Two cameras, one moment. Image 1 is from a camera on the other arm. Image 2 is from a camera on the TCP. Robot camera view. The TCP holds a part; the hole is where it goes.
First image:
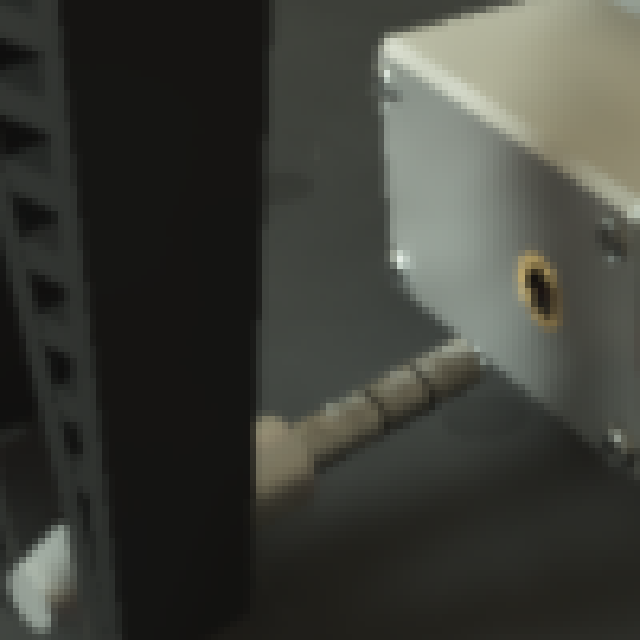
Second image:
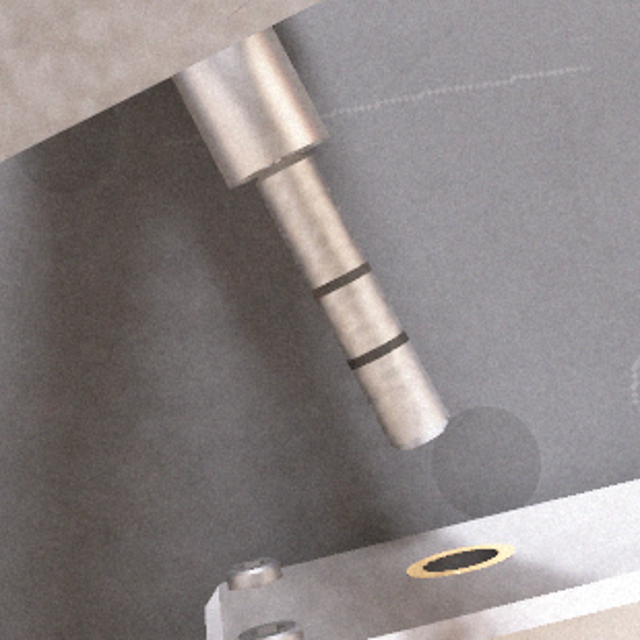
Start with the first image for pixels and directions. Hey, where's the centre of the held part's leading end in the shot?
[470, 360]
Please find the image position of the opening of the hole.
[540, 291]
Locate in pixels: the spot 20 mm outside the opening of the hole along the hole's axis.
[398, 337]
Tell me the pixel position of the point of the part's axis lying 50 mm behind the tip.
[145, 537]
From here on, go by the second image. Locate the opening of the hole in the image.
[460, 560]
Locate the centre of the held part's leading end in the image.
[424, 439]
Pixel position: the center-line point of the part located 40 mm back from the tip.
[232, 73]
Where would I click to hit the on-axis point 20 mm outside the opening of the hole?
[407, 342]
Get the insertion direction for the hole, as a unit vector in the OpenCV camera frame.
[0.23, 0.96, -0.14]
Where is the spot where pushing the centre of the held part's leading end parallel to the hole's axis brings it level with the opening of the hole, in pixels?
[450, 547]
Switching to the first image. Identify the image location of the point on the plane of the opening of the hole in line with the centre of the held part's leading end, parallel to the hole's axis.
[541, 336]
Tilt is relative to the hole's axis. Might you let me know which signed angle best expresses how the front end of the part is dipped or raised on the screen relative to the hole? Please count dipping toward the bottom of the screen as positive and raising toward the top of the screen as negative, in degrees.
-8.2°
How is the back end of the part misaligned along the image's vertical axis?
Tilted down
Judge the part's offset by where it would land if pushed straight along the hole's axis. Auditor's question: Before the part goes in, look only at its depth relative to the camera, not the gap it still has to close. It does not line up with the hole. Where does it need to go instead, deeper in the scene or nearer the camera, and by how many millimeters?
Nearer the camera, 4 mm
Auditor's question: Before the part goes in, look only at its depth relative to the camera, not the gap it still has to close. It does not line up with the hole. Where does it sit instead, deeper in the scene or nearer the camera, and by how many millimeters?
Deeper in the scene, 4 mm
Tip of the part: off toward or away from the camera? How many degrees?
Away, 11.8°
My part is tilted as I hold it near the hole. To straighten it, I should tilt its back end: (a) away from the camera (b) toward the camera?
a
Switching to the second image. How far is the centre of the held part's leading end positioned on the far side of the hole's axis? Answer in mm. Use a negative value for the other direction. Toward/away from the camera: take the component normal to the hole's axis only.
6
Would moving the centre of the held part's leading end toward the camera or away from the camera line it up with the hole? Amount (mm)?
Toward, 6 mm
